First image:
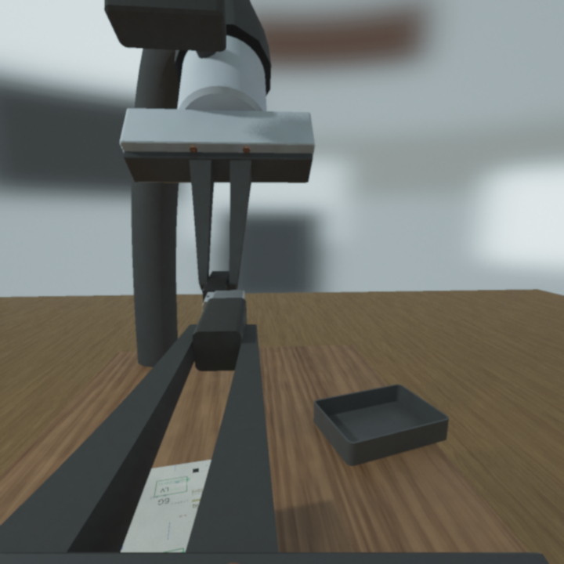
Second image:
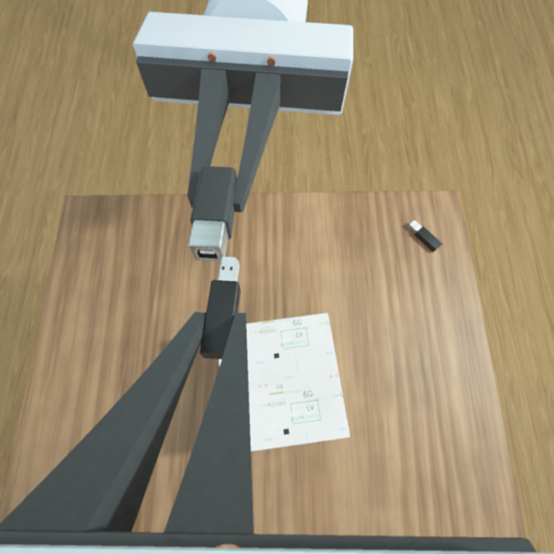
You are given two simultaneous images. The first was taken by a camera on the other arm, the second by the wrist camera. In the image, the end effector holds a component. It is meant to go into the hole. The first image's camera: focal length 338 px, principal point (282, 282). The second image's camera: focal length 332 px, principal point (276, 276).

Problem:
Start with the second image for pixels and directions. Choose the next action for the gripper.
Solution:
Move the component 10 mm left and 1 mm closer to the camera. Then push it straight in.
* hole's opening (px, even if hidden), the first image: (230, 303)
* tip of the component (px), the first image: (210, 307)
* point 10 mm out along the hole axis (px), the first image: (232, 295)
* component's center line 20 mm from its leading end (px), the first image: (216, 292)
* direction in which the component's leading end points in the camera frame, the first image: [0.04, 0.33, -0.94]
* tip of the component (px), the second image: (229, 260)
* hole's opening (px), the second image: (207, 253)
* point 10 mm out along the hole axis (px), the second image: (203, 274)
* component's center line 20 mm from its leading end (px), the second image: (224, 302)
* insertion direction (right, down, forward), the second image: [0.06, -0.90, 0.44]
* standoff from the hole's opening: 1 mm
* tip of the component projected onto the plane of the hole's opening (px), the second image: (230, 258)
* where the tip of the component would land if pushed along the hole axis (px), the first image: (209, 308)
